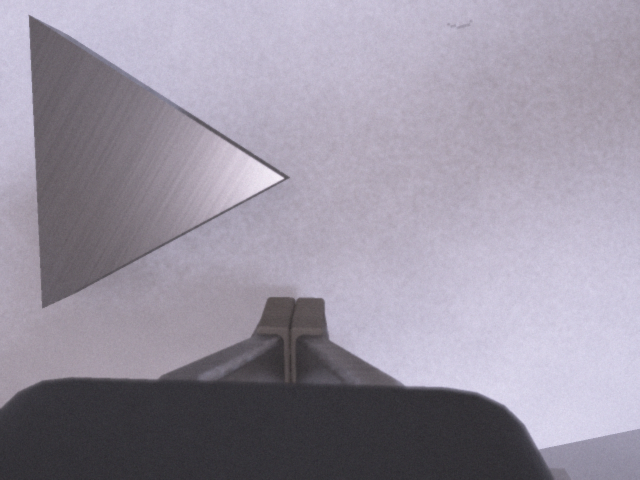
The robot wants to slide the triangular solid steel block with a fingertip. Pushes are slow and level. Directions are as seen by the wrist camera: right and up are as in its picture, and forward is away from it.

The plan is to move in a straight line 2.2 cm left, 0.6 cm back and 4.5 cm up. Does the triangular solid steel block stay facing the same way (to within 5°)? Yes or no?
No

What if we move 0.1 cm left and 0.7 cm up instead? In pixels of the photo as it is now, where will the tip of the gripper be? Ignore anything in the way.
[291, 302]
